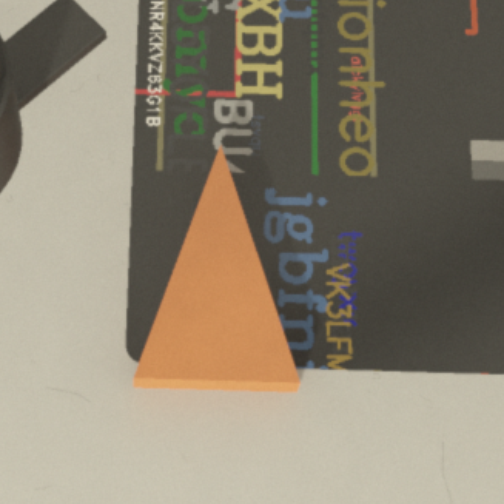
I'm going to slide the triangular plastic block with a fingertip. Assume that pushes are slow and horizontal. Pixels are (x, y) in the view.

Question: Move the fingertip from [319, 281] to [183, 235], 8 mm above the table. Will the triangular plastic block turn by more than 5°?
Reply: Yes
